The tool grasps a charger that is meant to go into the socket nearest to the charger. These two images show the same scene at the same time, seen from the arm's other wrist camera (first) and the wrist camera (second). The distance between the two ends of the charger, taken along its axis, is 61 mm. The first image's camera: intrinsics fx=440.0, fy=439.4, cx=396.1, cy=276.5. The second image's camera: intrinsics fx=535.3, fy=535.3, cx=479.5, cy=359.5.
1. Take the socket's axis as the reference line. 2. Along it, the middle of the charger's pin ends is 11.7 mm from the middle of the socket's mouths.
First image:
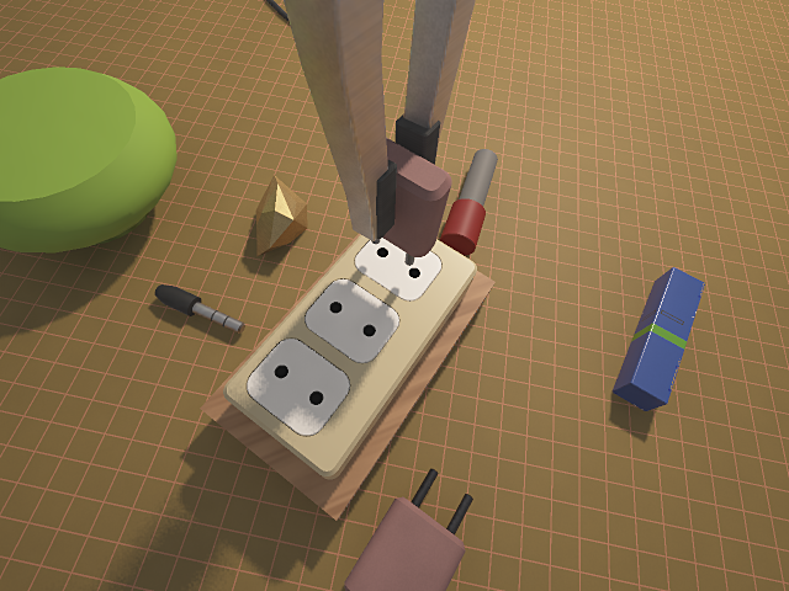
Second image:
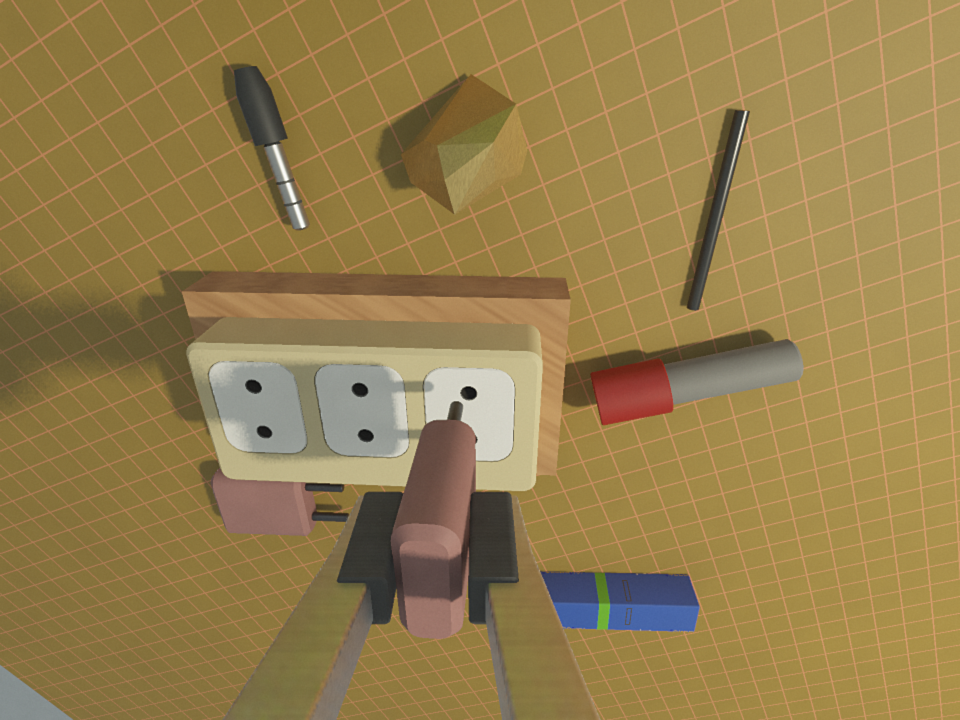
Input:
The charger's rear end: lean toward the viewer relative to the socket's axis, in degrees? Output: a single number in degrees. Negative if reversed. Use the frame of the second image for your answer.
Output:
0
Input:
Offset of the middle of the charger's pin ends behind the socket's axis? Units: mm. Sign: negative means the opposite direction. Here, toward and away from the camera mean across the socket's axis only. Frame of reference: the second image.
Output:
-2.2
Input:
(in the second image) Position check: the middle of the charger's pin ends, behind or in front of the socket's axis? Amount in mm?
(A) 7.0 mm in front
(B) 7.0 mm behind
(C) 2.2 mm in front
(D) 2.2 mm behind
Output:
C
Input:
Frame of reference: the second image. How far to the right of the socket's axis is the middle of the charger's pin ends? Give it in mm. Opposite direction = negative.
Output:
-3.1
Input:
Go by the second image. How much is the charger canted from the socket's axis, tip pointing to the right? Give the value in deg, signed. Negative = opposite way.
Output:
1
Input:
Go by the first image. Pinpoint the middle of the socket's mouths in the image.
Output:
[398, 262]
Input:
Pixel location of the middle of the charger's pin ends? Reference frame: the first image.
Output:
[392, 251]
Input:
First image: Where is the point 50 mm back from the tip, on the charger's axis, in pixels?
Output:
[400, 181]
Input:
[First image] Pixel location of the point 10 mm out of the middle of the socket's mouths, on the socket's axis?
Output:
[400, 252]
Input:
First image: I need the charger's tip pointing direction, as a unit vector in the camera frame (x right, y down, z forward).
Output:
[-0.07, 0.45, 0.89]
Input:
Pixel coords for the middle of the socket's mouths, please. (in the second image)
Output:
[469, 416]
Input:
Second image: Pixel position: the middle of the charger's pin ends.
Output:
[457, 430]
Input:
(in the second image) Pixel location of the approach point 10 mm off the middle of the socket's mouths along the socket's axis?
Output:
[466, 434]
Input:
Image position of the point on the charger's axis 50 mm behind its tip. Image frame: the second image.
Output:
[434, 554]
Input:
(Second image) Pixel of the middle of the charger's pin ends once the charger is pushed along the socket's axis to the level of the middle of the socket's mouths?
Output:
[461, 410]
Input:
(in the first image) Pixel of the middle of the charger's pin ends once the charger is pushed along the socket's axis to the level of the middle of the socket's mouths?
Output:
[390, 263]
